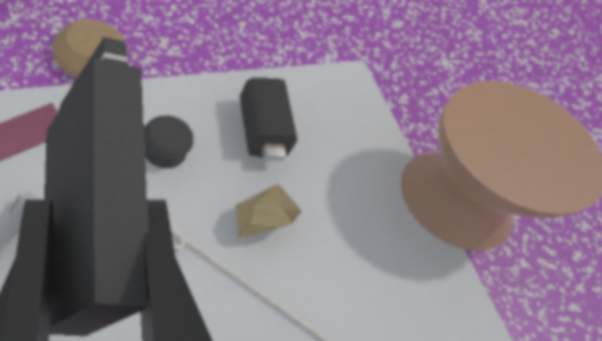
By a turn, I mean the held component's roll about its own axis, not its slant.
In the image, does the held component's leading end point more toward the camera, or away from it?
Away
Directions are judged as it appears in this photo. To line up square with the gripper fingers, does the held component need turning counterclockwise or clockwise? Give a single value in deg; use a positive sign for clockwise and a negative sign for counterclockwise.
-20
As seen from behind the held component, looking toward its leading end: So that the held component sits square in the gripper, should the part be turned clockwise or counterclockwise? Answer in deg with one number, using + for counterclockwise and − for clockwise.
20
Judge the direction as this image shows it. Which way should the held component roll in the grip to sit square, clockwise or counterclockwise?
Counterclockwise
